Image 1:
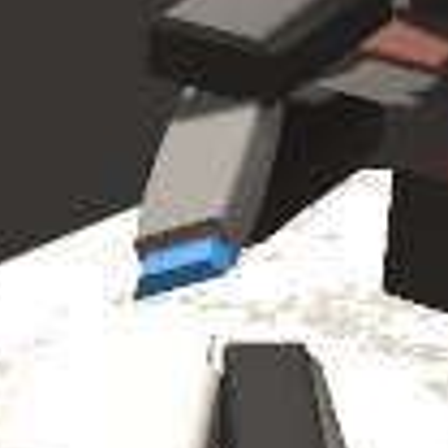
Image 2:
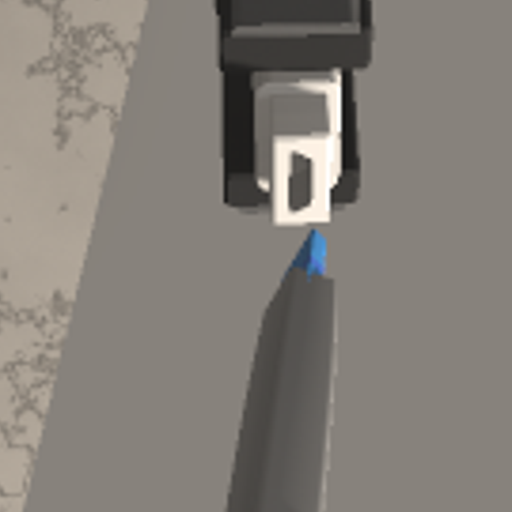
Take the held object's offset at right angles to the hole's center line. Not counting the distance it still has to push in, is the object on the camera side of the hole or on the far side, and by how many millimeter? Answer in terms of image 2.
On the camera side, 1.7 mm.
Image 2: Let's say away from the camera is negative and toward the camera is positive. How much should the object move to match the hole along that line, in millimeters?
-1.7 mm
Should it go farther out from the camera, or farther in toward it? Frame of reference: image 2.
Farther out from the camera, 1.7 mm.
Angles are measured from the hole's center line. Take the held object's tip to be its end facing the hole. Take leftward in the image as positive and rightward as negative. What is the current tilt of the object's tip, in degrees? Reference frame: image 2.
-8°
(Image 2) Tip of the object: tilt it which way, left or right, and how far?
8° to the left
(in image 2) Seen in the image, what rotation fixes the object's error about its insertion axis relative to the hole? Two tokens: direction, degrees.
anticlockwise 21
